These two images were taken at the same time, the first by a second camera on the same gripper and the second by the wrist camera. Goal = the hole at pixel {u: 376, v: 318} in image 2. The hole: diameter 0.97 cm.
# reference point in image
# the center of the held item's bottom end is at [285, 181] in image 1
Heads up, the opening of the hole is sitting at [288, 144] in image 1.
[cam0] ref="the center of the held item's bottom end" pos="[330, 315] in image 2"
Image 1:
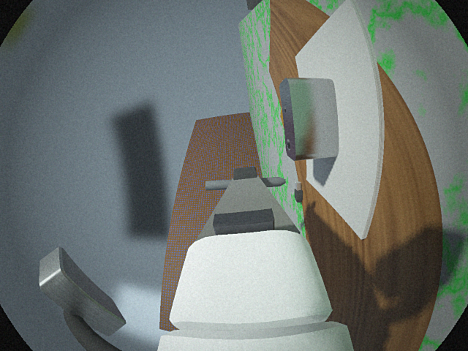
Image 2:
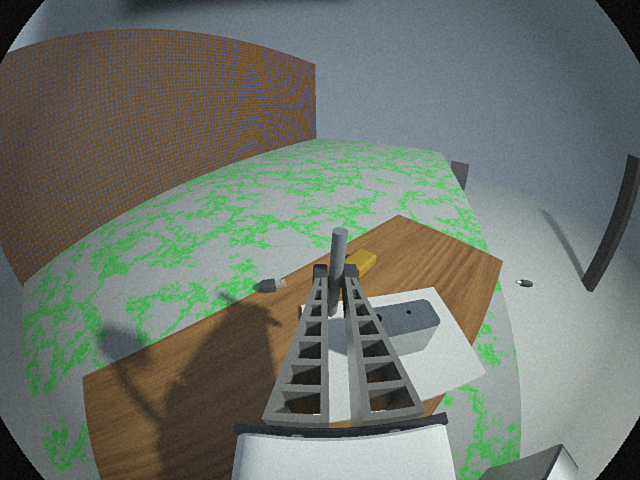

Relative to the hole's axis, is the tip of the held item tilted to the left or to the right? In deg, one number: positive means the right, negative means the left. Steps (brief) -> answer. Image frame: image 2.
Tip at [330, 315]
50 mm back along its center line: [336, 265]
If it were straight, that would be at [331, 265]
The difference has a component of 4.5 px to the right
At about 1.54 px/mm, that's 4.5 / 1.54 = 2.9 mm
Its back end leans asin(2.9 / 50) = 3° that way, so its tip points to the left
Final answer: -3
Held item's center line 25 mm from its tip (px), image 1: [259, 182]
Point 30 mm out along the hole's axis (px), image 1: [254, 147]
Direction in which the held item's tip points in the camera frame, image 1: [1.00, -0.06, -0.07]
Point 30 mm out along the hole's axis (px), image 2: [382, 292]
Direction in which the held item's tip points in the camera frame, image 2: [-0.05, 0.85, 0.53]
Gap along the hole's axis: 3.1 mm
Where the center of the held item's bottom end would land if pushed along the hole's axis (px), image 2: [330, 317]
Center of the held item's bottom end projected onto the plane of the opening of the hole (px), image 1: [288, 180]

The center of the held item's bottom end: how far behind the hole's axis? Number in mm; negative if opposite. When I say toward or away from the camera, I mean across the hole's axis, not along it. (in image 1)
16.3

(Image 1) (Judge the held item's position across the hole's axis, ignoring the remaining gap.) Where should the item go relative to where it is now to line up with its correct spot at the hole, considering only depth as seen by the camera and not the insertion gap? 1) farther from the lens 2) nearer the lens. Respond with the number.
2

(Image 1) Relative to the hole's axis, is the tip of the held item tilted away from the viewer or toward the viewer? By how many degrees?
1° away
